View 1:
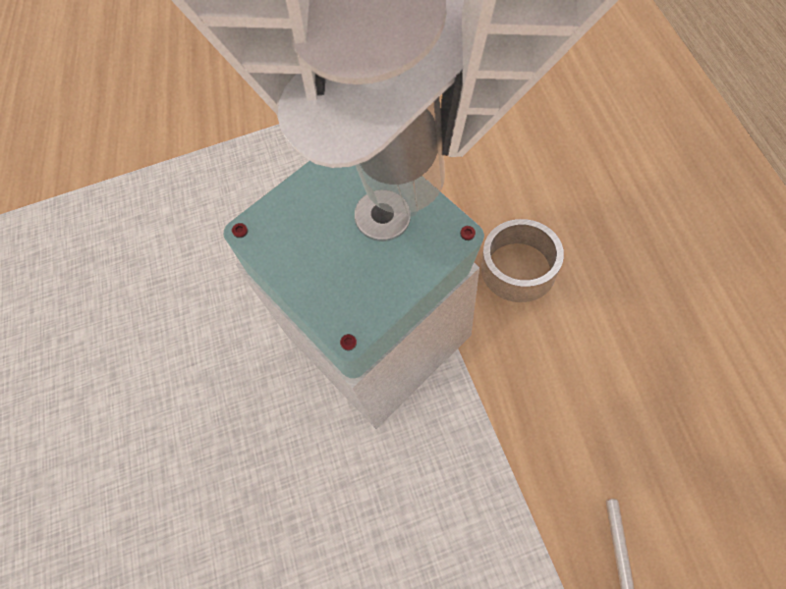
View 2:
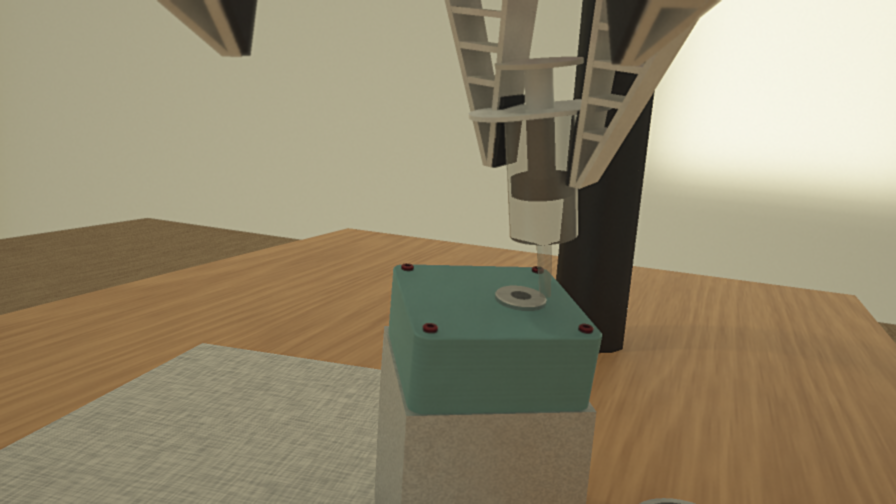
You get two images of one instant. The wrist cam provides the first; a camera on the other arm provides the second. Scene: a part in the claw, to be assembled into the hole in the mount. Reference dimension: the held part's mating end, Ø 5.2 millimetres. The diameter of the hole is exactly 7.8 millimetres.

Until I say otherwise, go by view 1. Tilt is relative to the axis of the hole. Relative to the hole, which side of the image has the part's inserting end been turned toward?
Right

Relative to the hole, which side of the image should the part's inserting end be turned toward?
Left

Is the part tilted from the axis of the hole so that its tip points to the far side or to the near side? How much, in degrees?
5° to the far side
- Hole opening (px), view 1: (382, 213)
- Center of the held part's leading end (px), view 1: (411, 210)
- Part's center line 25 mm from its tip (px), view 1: (402, 172)
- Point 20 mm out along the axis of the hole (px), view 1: (382, 180)
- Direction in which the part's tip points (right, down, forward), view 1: [0.14, 0.27, 0.95]
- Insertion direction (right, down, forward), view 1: [-0.02, 0.34, 0.94]
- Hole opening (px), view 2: (520, 295)
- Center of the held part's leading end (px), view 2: (545, 295)
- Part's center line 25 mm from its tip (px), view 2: (543, 228)
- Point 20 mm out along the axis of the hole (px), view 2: (528, 244)
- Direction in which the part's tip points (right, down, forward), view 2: [0.08, 0.94, 0.32]
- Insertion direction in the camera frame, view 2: [-0.09, 0.93, 0.35]
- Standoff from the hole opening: 3.1 mm
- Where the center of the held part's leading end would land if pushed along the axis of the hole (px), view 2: (544, 303)
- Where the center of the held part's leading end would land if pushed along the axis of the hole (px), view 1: (411, 215)
